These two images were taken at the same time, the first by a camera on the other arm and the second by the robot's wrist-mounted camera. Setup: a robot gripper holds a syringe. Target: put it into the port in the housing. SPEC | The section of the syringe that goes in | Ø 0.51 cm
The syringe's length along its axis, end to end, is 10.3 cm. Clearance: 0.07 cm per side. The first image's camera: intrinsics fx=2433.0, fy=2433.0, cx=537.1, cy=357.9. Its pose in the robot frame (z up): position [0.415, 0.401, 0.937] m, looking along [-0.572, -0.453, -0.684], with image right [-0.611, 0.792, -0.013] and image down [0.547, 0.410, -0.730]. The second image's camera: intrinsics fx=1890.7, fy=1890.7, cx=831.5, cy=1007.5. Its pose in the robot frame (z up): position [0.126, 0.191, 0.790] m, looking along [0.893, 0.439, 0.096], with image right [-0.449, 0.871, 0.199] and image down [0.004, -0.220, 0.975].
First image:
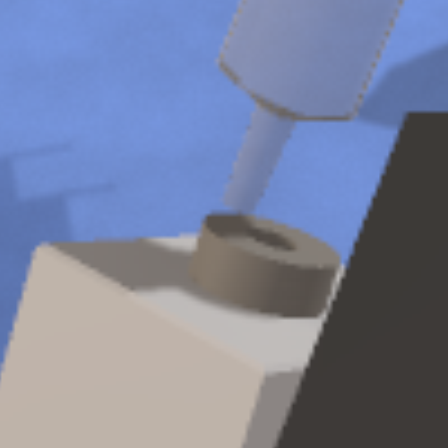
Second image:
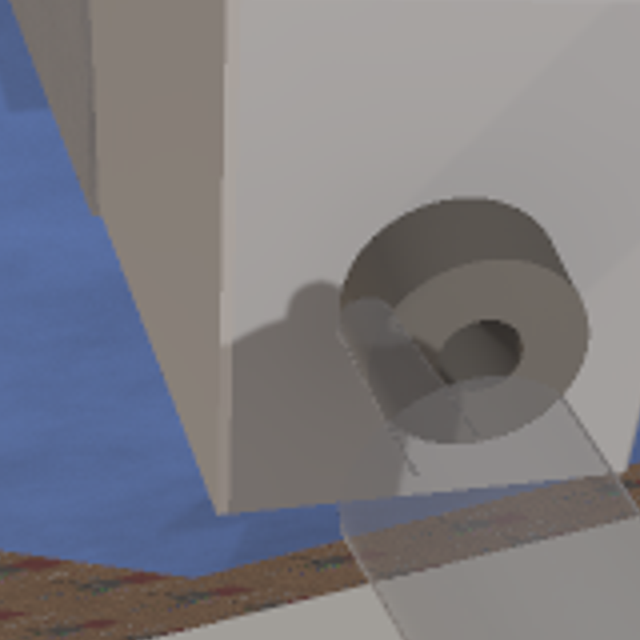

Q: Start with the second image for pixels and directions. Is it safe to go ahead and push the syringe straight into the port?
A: No. Tilt the syringe's back end 6 degrees left and 2 degrees closer to the camera, pivoting on its tip. Move the syringe 0.7 cm right and 0.8 cm farther from the camera. Then slide it straight in.
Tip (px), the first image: (238, 206)
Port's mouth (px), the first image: (272, 239)
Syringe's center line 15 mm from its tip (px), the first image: (283, 95)
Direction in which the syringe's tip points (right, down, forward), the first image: [-0.40, 0.86, 0.32]
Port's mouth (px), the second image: (480, 356)
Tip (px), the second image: (363, 321)
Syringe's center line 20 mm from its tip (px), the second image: (489, 524)
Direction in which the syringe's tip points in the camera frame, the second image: [-0.50, -0.79, 0.35]
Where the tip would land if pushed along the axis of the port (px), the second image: (361, 318)
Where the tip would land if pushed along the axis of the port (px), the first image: (237, 208)
